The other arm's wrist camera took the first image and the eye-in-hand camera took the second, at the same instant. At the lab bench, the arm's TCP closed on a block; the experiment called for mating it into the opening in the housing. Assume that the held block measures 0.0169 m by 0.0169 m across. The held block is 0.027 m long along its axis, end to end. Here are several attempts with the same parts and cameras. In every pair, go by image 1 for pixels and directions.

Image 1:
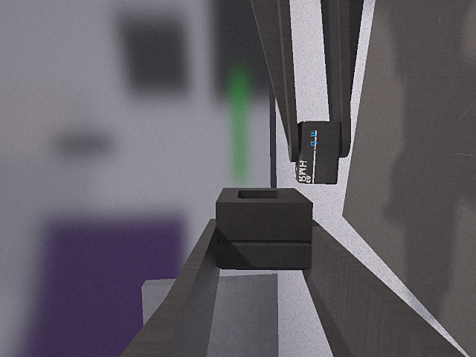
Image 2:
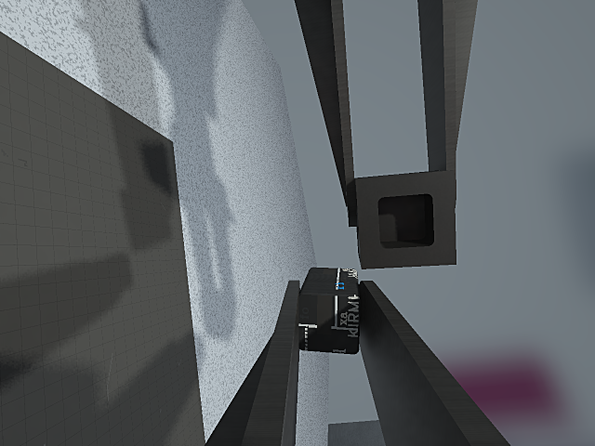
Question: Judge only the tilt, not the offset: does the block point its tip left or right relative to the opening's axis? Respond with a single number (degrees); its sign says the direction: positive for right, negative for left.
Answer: -1
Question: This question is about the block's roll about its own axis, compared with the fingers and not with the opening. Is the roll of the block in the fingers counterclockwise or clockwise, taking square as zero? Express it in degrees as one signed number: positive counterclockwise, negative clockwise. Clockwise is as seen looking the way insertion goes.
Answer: 0
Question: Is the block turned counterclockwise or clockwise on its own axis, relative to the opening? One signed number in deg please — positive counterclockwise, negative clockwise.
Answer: -5
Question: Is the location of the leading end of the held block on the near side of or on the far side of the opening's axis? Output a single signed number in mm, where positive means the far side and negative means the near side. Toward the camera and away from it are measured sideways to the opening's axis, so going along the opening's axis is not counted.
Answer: 26.7
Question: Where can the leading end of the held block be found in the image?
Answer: (314, 181)

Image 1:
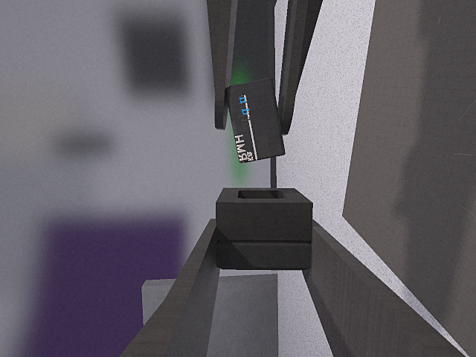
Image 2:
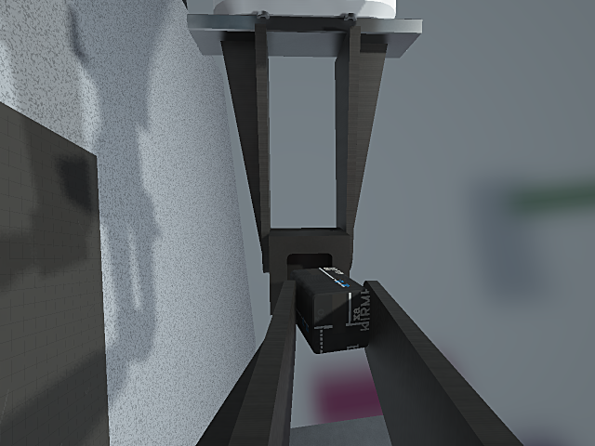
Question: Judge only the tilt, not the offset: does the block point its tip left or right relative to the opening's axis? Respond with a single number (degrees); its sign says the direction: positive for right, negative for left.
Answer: 11
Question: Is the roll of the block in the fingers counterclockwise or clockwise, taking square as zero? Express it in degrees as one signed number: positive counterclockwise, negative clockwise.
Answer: 0
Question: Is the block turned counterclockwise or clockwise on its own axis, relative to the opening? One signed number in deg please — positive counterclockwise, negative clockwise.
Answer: 0
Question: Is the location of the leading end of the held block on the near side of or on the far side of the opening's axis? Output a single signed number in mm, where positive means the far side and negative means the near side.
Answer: 1.7
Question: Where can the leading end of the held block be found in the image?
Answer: (261, 158)

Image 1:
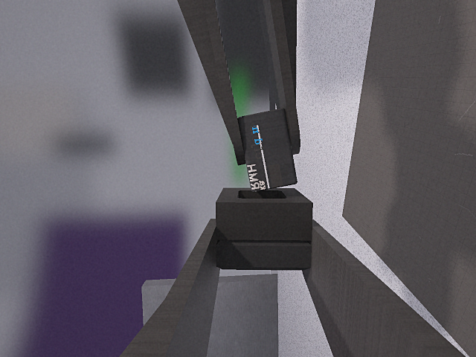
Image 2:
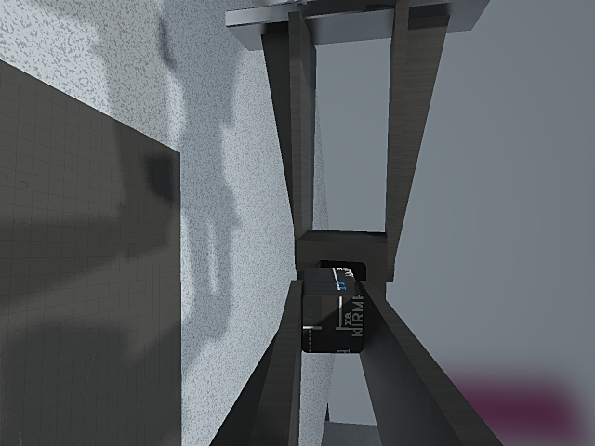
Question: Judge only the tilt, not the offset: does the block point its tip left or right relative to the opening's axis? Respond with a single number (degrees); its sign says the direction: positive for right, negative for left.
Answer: 11
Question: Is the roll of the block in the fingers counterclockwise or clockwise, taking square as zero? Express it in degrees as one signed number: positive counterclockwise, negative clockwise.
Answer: 0
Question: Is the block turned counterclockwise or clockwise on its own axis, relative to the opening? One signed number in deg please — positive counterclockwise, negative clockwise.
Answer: 0
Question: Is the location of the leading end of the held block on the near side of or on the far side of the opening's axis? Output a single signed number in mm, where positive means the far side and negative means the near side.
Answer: 1.5
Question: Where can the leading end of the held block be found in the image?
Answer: (272, 184)

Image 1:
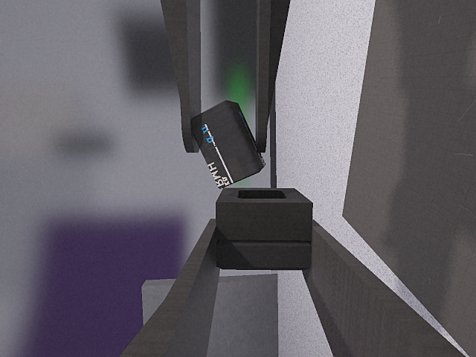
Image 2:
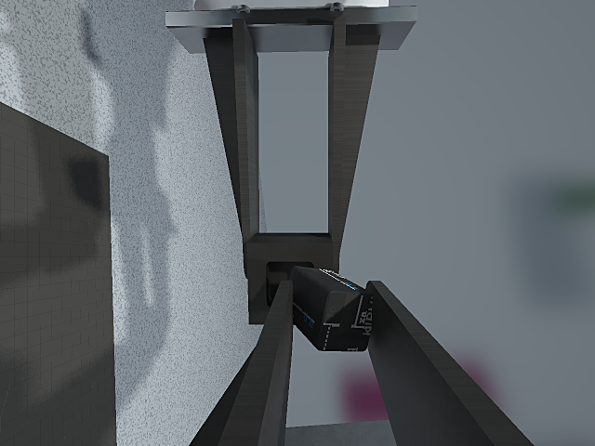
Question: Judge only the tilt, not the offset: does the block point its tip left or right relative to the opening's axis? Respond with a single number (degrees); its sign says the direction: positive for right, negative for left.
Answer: 25
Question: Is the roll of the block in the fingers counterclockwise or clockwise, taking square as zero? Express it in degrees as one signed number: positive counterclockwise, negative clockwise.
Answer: -14
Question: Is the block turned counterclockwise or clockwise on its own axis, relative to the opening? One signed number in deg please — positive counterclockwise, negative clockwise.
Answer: -14
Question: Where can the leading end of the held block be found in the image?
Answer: (243, 176)
